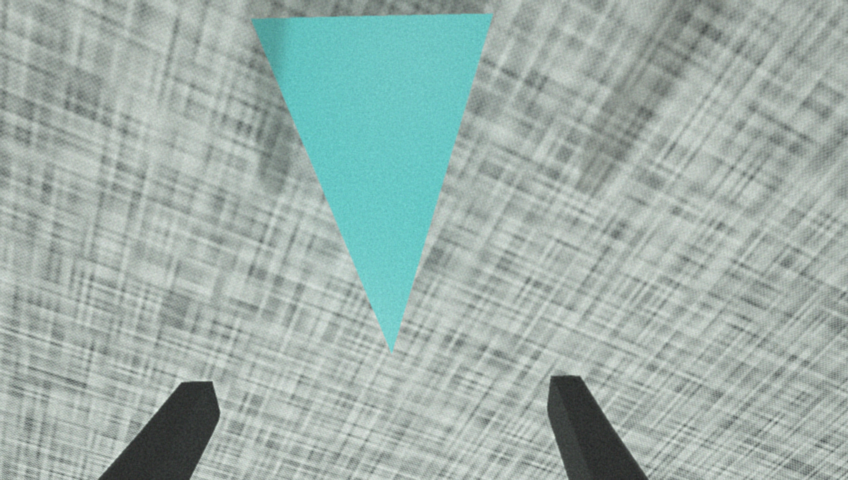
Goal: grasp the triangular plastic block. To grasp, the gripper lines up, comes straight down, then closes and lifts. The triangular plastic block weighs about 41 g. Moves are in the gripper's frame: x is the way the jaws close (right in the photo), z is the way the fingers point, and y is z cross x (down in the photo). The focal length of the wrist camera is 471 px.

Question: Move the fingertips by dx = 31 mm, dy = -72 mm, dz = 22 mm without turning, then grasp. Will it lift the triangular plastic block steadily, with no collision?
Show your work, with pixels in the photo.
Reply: Open fingertips: [333, 65] and [699, 60]
Their height above the table: 20 mm
Way in: a finger hits the triangular plastic block at [311, 90].
Answer: No
